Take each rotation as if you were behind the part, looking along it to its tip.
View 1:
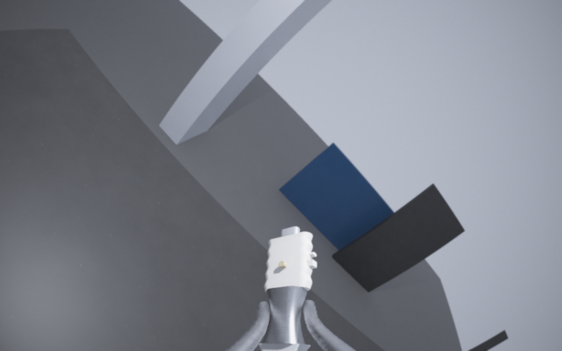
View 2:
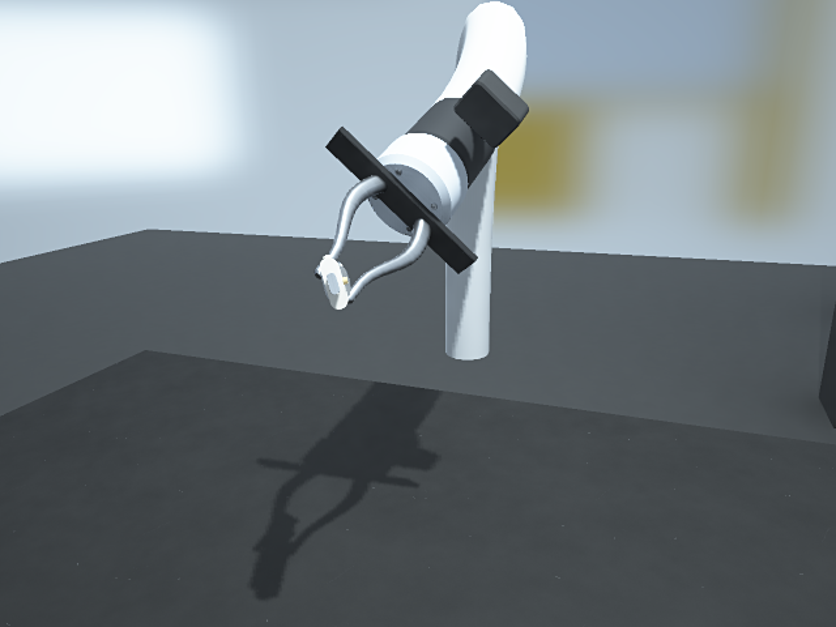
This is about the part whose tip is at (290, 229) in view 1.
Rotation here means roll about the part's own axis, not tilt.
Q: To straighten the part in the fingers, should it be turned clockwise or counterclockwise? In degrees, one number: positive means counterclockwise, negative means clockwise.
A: -31
